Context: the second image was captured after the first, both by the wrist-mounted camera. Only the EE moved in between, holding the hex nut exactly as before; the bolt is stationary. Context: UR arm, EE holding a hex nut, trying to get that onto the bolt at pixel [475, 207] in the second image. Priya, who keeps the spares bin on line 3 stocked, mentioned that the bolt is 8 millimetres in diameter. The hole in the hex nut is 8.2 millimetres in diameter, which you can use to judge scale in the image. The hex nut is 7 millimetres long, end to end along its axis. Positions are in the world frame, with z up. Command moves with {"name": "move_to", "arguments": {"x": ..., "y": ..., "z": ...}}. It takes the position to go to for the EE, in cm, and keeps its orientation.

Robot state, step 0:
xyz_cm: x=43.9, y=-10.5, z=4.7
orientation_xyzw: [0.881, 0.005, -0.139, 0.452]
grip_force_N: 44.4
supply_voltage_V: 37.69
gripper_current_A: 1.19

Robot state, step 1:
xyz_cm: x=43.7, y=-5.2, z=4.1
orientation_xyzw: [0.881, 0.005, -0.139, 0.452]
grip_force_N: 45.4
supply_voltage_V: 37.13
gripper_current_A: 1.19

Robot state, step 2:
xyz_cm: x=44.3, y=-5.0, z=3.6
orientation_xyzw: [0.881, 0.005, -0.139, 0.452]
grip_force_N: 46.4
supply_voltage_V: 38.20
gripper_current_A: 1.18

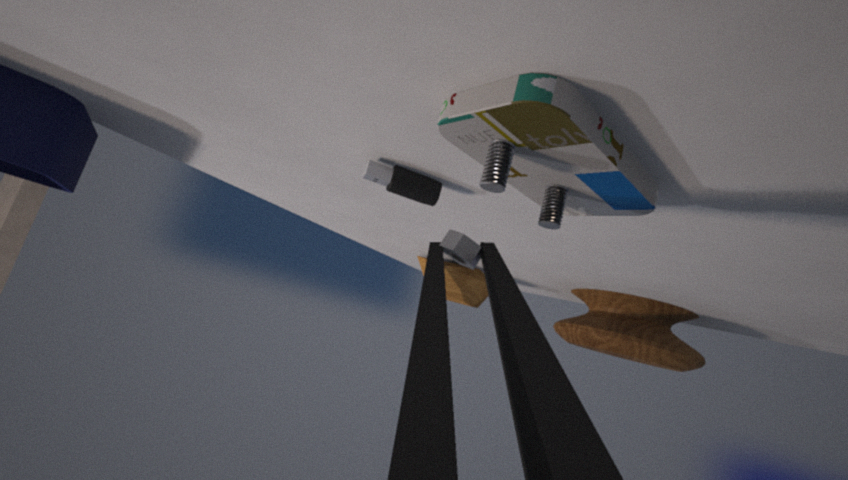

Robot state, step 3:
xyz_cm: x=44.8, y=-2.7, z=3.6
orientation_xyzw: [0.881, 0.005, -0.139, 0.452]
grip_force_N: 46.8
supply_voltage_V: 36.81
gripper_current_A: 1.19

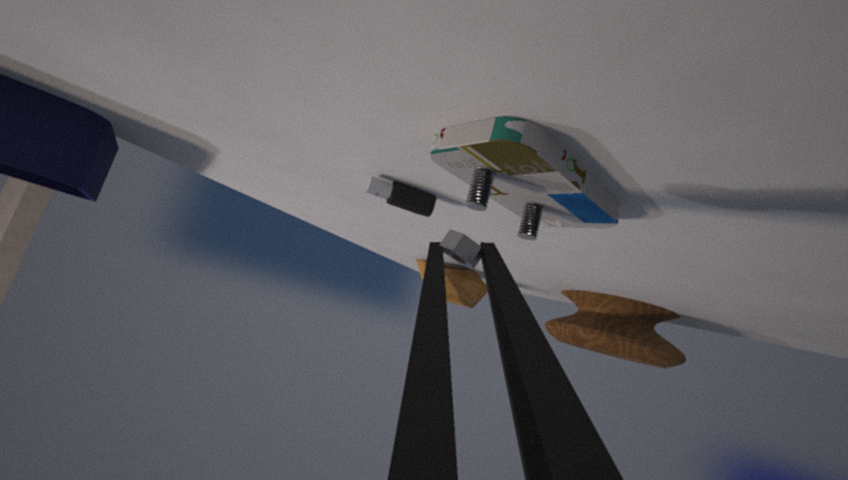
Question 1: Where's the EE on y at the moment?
-2.7 cm
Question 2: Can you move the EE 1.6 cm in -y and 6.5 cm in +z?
{"name": "move_to", "arguments": {"x": 44.8, "y": -4.3, "z": 10.1}}
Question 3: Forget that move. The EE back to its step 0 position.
{"name": "move_to", "arguments": {"x": 43.9, "y": -10.5, "z": 4.7}}
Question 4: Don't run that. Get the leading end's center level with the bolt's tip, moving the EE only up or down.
{"name": "move_to", "arguments": {"x": 44.8, "y": -2.7, "z": 2.3}}
